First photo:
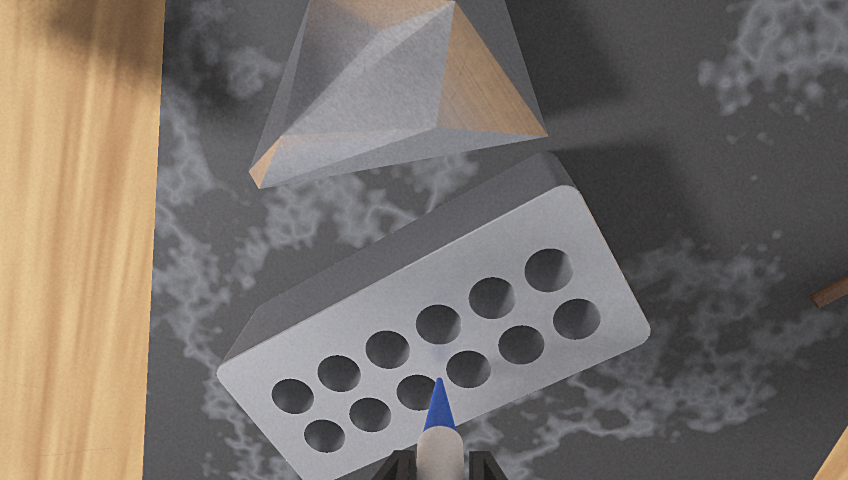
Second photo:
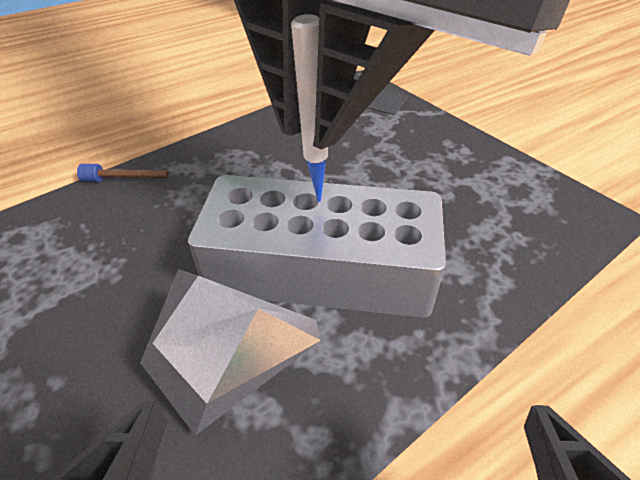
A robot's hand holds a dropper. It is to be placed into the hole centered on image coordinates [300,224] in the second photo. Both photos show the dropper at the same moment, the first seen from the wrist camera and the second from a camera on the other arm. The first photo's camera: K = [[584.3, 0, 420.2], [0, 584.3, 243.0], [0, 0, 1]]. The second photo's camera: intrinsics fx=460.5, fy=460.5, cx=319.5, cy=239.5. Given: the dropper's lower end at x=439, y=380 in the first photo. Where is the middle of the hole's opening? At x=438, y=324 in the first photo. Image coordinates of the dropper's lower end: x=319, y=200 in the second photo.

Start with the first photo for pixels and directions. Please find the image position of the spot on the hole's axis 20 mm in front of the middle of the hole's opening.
x=435, y=372

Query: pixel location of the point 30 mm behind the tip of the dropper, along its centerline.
x=440, y=467

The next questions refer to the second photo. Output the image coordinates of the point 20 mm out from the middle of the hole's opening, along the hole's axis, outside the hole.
x=297, y=187

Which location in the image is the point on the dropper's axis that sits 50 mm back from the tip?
x=311, y=92

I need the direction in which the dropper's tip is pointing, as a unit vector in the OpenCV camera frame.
[0.05, 0.70, 0.72]

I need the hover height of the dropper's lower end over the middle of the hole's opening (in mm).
4.1 mm

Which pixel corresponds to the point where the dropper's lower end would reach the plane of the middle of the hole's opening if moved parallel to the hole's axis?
x=319, y=207

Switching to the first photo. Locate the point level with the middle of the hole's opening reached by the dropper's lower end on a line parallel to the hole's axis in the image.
x=439, y=370

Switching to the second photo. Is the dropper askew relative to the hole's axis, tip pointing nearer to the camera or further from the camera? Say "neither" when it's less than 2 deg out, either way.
neither

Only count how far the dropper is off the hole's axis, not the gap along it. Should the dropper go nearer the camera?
Yes

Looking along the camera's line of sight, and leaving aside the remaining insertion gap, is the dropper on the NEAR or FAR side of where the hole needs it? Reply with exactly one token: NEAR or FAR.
FAR

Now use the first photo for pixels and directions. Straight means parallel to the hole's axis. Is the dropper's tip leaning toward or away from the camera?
It's leaning away from the camera.

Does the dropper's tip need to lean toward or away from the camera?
It needs to lean toward the camera.
